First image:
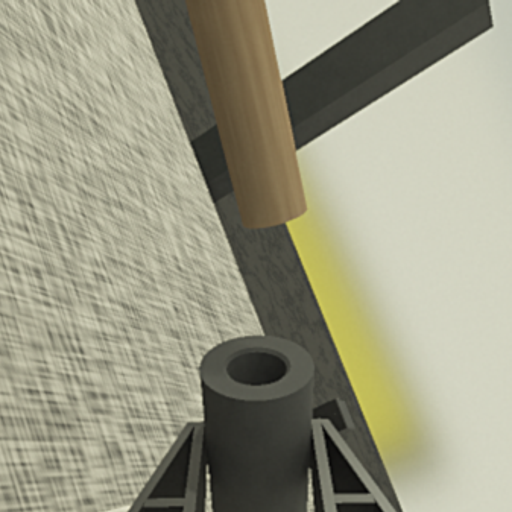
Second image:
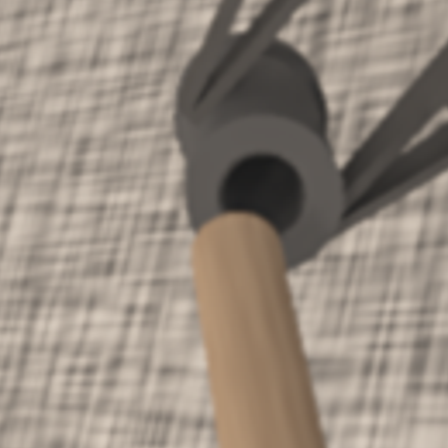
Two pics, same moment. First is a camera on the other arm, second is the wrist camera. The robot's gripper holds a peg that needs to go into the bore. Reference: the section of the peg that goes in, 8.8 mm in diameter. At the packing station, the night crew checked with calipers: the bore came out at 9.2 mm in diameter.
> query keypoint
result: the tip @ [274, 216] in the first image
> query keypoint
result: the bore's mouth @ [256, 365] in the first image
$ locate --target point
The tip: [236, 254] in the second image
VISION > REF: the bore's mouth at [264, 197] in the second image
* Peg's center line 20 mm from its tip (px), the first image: [235, 44]
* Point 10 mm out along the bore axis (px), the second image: [268, 222]
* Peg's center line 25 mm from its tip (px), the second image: [266, 412]
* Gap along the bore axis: 22.0 mm
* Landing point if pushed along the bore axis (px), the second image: [230, 196]
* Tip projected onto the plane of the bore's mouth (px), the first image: [274, 357]
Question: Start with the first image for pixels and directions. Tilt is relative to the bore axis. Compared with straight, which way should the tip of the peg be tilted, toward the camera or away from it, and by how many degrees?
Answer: Away from the camera, 9°
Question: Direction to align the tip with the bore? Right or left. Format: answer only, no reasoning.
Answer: Left
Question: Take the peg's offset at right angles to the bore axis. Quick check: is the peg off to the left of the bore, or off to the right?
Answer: It's off to the right.
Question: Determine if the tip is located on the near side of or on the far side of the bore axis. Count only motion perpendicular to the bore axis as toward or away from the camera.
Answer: Far side
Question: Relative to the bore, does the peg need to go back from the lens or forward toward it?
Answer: Forward toward the lens, 2.3 mm.
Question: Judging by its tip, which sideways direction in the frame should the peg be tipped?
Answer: Left
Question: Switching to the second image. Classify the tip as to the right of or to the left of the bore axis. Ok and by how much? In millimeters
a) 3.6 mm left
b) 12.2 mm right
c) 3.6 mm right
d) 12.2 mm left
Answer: a
